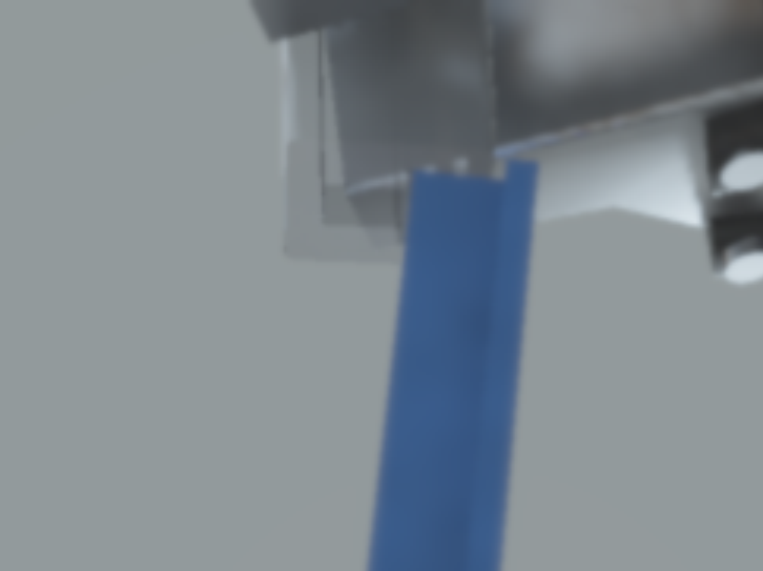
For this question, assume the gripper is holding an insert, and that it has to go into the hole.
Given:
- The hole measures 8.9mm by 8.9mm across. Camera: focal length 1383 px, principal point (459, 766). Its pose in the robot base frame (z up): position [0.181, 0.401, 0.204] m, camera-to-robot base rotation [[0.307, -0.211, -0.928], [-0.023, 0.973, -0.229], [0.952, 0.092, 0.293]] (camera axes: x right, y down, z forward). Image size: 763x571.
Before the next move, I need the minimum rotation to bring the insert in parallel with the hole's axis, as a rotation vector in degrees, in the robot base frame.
[8, 0, -1]

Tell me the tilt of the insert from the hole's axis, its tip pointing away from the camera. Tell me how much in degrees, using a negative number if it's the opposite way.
1

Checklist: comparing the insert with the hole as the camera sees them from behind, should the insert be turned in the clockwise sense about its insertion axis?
Yes

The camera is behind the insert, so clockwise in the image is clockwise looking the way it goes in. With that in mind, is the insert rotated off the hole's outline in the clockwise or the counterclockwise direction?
It's rotated off in the counterclockwise direction.

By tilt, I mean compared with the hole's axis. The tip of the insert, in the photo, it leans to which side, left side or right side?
right

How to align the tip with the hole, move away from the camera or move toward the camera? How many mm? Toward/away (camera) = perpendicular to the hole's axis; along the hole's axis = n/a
Away, 9.7 mm

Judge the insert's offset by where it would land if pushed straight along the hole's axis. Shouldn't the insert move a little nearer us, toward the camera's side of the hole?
No

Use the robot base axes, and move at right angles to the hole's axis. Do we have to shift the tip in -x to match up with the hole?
Yes

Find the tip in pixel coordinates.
(473, 194)

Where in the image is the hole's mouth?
(384, 207)

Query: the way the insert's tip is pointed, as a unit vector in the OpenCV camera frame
[0.09, -0.97, 0.23]

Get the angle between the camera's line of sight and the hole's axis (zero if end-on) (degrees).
56 degrees

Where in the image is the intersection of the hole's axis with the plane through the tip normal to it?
(387, 280)

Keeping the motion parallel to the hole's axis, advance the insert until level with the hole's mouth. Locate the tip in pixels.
(470, 115)

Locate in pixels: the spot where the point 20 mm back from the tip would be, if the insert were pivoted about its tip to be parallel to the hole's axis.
(487, 482)

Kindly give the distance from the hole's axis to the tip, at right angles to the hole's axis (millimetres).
11.5 mm
